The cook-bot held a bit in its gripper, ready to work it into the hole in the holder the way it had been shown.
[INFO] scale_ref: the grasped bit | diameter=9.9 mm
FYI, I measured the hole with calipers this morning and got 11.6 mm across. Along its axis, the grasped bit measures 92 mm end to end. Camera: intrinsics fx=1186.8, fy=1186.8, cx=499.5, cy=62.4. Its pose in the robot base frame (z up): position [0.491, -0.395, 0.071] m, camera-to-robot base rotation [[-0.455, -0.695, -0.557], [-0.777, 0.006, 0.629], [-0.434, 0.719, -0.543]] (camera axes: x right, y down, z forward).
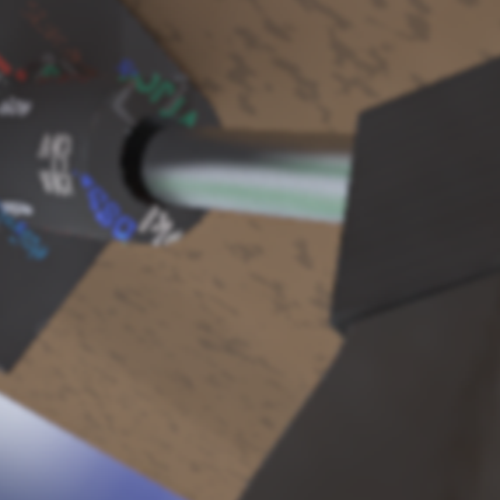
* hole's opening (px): (160, 159)
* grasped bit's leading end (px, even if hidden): (172, 164)
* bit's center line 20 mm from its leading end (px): (276, 172)
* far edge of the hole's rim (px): (197, 162)
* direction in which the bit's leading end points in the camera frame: [-0.78, 0.01, 0.63]
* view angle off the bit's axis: 35.9°
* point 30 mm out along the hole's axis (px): (318, 171)
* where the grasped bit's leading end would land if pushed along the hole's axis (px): (158, 162)
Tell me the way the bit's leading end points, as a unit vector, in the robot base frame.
[0.00, 1.00, 0.00]
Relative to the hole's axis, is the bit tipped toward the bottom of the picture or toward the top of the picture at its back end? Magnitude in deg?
0.0°
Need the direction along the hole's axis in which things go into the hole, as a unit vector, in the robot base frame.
[0.00, 1.00, 0.00]
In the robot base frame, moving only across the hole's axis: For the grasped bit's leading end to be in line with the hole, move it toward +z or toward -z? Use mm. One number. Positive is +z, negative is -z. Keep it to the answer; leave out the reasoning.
-0.5
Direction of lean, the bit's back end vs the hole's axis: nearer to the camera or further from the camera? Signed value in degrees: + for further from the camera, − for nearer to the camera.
0.0
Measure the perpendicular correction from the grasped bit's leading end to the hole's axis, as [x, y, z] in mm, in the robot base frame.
[0.0, 0.0, -0.5]
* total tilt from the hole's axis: 0.0°
